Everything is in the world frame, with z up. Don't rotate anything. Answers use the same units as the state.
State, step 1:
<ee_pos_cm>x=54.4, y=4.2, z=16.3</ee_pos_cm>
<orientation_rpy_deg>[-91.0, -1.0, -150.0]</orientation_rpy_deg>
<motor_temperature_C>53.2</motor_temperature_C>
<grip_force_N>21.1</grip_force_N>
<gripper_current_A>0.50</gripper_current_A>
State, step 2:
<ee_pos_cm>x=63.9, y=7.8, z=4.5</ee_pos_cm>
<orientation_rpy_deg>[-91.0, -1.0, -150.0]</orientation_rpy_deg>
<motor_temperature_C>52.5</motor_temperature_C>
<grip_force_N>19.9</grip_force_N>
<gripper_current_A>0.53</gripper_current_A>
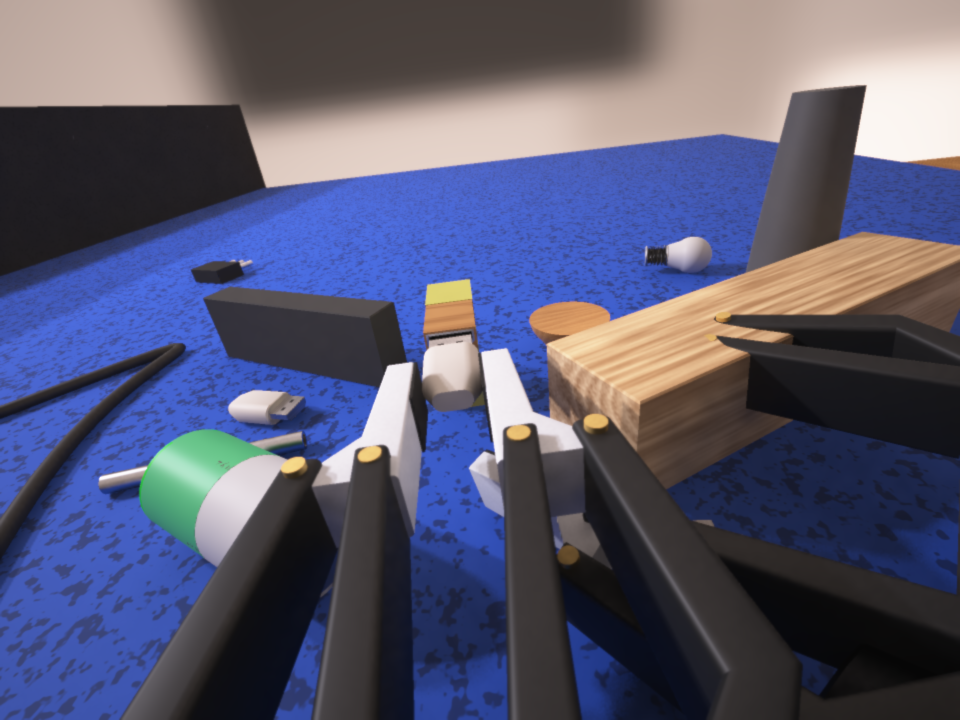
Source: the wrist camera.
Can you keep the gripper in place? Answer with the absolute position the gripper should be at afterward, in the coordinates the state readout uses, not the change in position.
x=63.9, y=7.8, z=4.5

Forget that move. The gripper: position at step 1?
x=54.4, y=4.2, z=16.3
